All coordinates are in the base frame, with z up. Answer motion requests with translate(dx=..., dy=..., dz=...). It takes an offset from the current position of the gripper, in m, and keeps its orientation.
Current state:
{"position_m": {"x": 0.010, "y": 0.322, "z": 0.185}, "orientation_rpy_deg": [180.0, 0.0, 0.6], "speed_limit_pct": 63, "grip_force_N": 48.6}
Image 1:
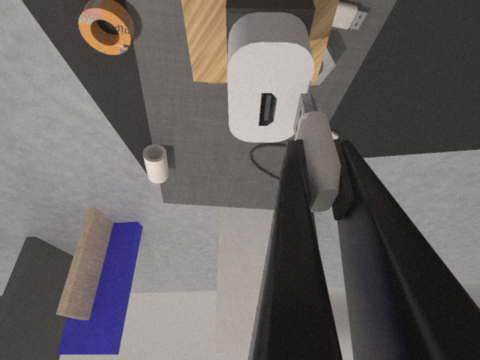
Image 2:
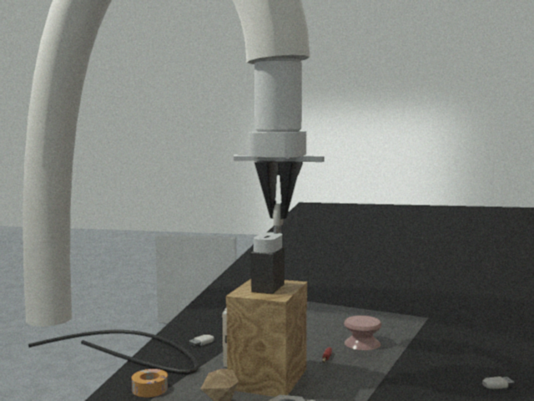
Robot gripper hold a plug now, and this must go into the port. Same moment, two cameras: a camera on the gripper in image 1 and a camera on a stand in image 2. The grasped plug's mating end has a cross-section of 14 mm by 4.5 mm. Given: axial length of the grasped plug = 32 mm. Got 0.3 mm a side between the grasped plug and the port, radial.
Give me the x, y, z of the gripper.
{"x": 0.010, "y": 0.322, "z": 0.185}
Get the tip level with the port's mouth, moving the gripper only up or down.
translate(dx=0.000, dy=0.000, dz=-0.004)
